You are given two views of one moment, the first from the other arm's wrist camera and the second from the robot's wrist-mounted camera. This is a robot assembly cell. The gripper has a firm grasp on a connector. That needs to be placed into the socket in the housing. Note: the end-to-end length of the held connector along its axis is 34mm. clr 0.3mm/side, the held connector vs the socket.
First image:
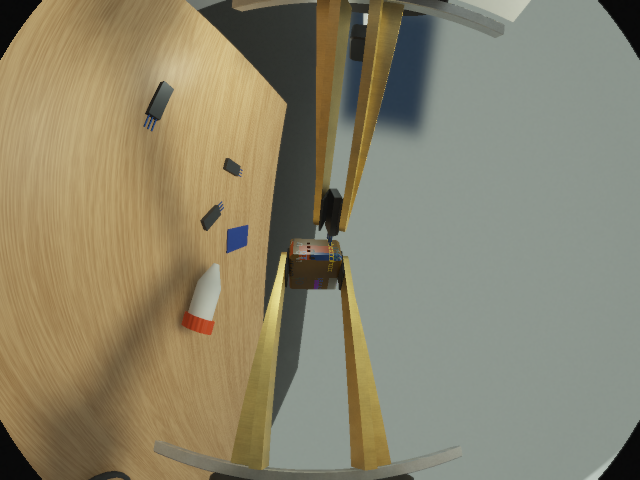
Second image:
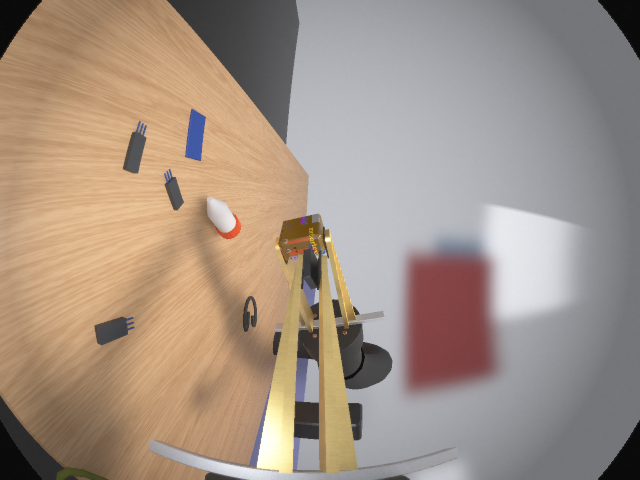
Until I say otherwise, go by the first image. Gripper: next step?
Twist the connector 8° clockwise, as seen from its rear end. Move the connector 12.1 mm left and 5.1 mm closer to the camera. Then slide it straight in.
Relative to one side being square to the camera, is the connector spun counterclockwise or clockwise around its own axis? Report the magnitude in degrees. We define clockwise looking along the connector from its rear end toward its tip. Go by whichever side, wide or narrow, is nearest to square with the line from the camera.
Unclear from this view: somewhere between 13° counterclockwise and 41° counterclockwise. I'd look again from closer, or from another side.
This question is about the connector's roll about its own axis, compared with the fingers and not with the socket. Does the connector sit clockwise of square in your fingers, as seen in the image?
No
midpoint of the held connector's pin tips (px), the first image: (328, 241)
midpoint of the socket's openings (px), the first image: (308, 247)
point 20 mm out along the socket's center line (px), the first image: (310, 220)
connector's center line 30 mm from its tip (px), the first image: (334, 199)
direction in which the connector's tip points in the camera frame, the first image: [-0.09, 0.78, 0.62]
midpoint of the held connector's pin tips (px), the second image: (311, 246)
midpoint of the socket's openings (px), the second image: (296, 251)
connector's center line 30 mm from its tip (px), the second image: (310, 277)
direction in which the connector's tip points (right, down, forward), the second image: [-0.01, -0.61, 0.79]
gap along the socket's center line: 1.8 mm
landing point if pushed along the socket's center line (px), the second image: (311, 244)
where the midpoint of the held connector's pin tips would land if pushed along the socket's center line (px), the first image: (328, 244)
